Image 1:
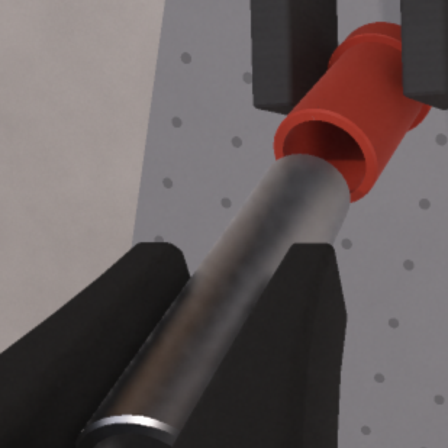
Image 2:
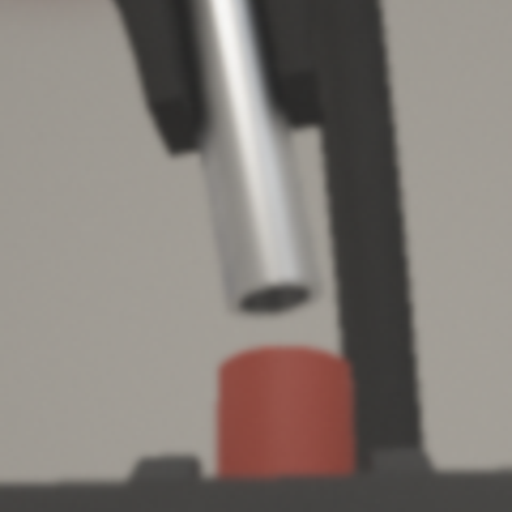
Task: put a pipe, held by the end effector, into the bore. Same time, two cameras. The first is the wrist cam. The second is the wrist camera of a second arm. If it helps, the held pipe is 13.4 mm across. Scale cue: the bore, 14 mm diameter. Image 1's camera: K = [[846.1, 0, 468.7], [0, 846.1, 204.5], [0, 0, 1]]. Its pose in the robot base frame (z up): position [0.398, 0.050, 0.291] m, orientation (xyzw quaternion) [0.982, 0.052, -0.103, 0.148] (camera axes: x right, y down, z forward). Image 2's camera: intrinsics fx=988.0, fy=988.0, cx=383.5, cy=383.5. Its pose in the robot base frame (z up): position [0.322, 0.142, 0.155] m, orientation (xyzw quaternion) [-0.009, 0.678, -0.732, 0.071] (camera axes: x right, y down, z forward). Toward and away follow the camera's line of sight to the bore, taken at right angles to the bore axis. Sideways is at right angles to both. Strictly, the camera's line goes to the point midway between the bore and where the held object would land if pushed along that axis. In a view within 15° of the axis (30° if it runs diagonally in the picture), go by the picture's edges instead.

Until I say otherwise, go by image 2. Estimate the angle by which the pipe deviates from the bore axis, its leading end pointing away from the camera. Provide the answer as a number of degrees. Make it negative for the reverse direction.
4
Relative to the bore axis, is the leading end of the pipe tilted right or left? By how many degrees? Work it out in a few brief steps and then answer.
Leading end at (275, 299)
30 mm back along its center line: (239, 109)
If it were straight, that would be at (273, 115)
The difference has a component of 33.5 px left
At about 6.91 px/mm, that's 33.5 / 6.91 = 4.8 mm
Its rear end leans asin(4.8 / 30) = 9° that way, so its leading end points right
=> Right, 9°
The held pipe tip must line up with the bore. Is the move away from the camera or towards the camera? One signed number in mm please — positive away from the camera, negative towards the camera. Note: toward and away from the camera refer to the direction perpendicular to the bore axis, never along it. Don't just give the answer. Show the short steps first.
Image 2: leading end at (275, 299), bore at (284, 369)
Image 1: leading end at (305, 195), bore at (324, 159)
Let g be the gap along the axis, d the offset away from image 2's camera, and s the offset to the right in image 2
s ≈ -1.1 mm
In image 2 it looks 9.5 mm out along the axis: 0.93 g - 0.37 d = 9.5
In image 1 it looks 5.9 mm out along the axis: 0.61 g + 0.52 d + 0.59 s = 5.9
Solving: g = 10.4 mm, d = 0.4 mm
=> -0.4
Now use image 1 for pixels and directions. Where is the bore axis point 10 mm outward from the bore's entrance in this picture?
(299, 192)
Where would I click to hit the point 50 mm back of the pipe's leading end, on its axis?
(171, 427)
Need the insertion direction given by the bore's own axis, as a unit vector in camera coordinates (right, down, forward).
[0.23, -0.54, 0.81]
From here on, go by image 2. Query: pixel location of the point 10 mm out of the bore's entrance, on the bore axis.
(283, 301)
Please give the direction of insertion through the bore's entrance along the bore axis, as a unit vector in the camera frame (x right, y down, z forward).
[0.05, 0.93, -0.36]
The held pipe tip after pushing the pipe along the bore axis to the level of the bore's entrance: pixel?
(275, 370)
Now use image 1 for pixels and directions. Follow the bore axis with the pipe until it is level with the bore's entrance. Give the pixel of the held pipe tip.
(331, 160)
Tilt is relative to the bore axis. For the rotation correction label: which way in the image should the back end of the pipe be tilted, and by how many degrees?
Left, 3°
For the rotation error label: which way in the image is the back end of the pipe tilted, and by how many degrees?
Right, 3°
